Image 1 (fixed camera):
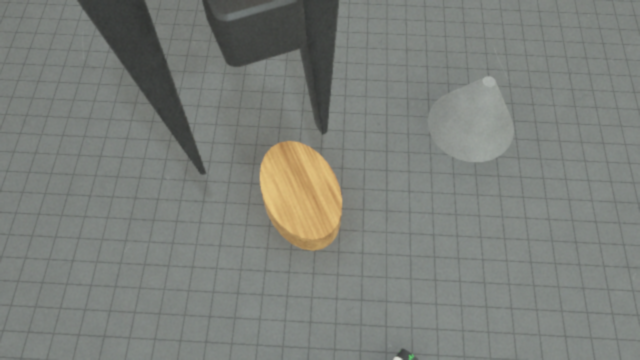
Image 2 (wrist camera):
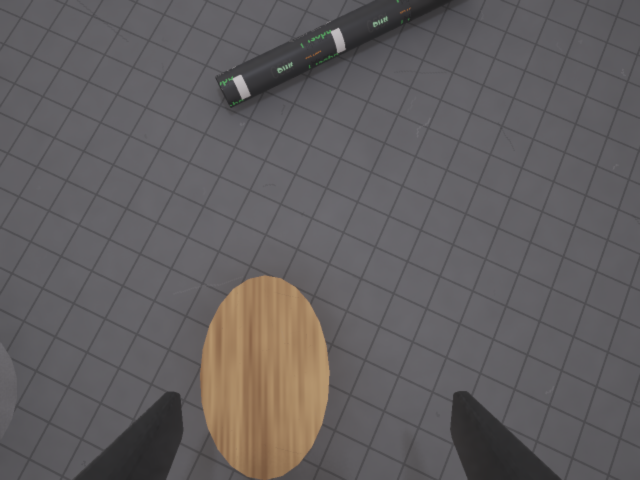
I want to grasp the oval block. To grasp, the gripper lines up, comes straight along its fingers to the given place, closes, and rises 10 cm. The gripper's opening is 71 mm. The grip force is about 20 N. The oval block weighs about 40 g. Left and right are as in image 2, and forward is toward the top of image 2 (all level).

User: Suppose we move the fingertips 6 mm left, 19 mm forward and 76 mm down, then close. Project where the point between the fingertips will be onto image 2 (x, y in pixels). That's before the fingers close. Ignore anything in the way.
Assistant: (304, 330)

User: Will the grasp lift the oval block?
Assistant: No.

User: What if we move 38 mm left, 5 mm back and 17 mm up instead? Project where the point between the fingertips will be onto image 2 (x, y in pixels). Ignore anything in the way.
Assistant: (148, 454)

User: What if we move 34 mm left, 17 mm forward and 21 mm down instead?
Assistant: (210, 341)

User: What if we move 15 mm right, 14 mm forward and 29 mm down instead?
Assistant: (361, 348)
